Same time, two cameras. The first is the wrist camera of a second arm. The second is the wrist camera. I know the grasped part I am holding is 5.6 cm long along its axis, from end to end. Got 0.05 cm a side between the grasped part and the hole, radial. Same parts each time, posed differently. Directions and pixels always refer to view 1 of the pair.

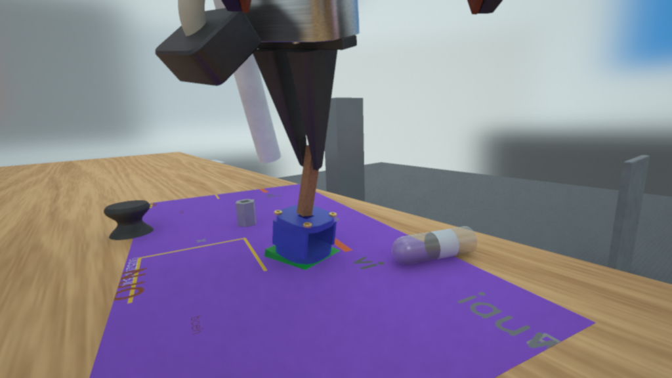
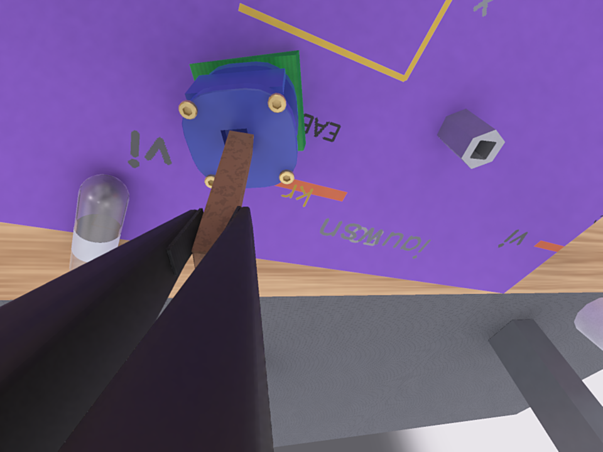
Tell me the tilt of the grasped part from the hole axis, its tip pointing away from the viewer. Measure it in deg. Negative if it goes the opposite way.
-4
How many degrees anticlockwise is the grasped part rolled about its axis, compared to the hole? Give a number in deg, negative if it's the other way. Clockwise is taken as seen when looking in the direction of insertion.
-15
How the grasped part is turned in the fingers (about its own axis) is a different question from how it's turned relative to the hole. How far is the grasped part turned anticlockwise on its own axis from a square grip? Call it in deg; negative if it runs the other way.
-15
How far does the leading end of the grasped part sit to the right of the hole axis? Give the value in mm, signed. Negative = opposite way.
-1.5
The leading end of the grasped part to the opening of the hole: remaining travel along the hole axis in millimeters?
0.6 mm

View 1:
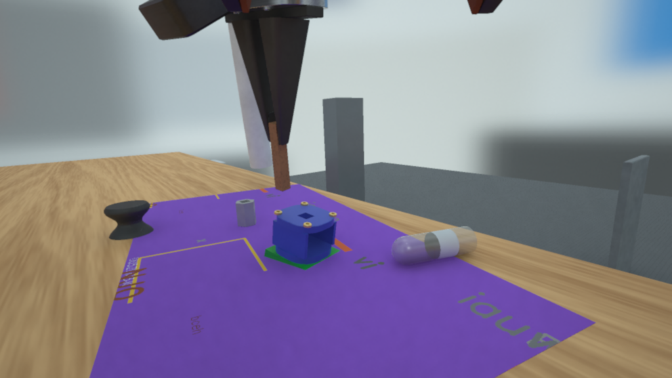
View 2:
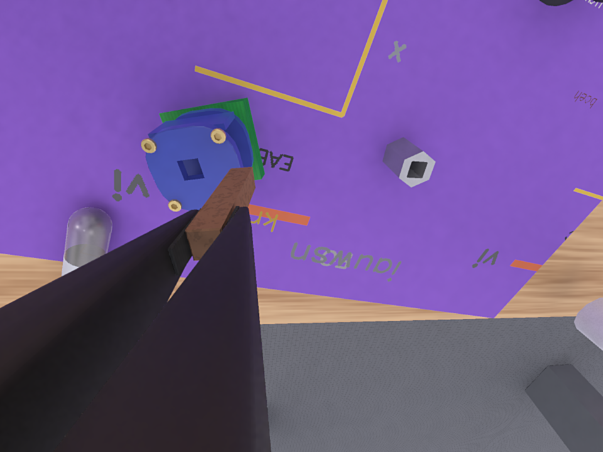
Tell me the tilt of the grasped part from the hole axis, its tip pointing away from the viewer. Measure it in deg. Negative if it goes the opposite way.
4
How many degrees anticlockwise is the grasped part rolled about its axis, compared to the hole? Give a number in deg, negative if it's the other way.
-4
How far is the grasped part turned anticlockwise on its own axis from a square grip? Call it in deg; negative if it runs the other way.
0
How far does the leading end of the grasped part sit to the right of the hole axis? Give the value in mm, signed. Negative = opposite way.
-20.0
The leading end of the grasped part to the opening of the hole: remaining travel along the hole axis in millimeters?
15.5 mm

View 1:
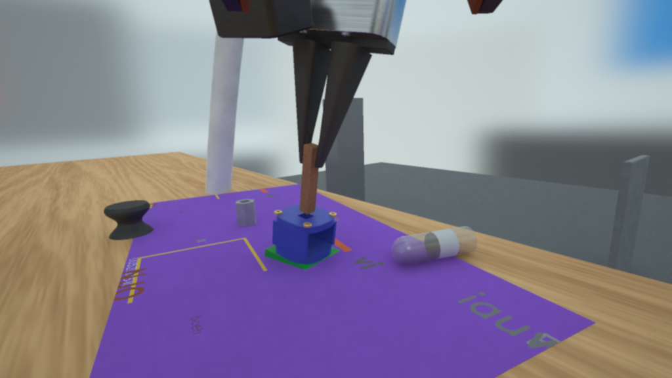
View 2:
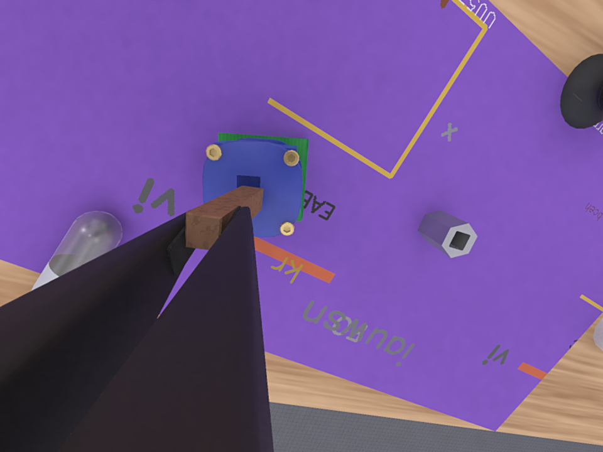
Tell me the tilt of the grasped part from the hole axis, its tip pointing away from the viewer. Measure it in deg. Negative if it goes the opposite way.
6
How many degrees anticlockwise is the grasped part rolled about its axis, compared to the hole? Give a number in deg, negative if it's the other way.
-3
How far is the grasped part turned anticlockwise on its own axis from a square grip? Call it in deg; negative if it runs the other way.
-11
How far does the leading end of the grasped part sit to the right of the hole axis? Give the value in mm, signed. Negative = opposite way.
0.8
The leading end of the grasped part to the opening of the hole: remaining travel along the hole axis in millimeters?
2.4 mm

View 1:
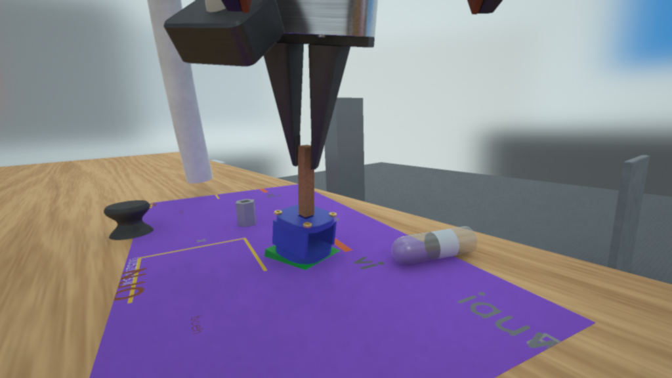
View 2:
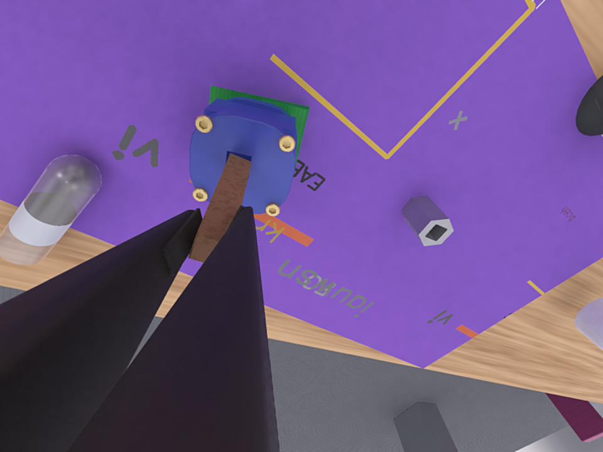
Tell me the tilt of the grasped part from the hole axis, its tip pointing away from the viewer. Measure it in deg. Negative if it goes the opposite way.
-1
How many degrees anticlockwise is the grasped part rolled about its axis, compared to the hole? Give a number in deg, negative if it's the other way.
-12
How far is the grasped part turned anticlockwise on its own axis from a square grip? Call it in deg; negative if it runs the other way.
-30
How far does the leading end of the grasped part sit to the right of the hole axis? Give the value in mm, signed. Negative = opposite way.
0.3
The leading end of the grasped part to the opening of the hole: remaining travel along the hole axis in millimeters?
0.8 mm

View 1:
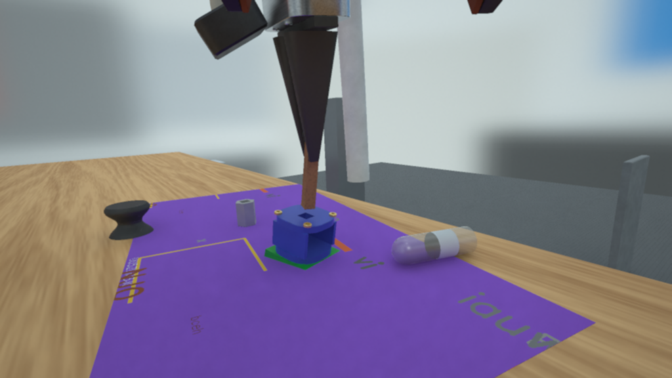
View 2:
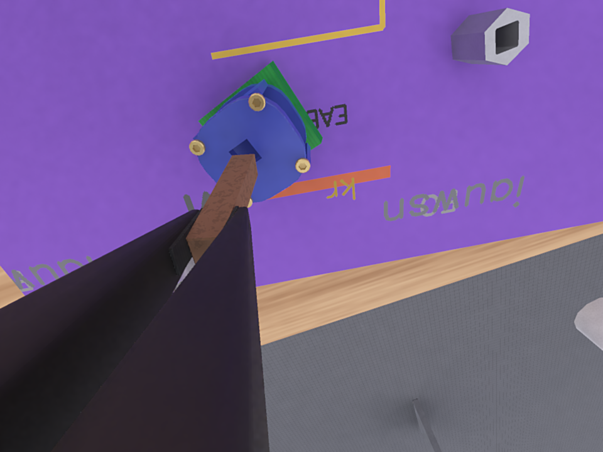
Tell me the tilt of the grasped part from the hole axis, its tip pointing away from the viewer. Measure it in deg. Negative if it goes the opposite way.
0
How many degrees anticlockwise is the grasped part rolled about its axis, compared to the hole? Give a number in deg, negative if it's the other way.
-30
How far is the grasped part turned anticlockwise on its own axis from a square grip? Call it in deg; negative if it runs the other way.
0
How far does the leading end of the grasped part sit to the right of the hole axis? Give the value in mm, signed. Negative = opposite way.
1.2
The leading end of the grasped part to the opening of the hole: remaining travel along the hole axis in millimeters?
6.9 mm
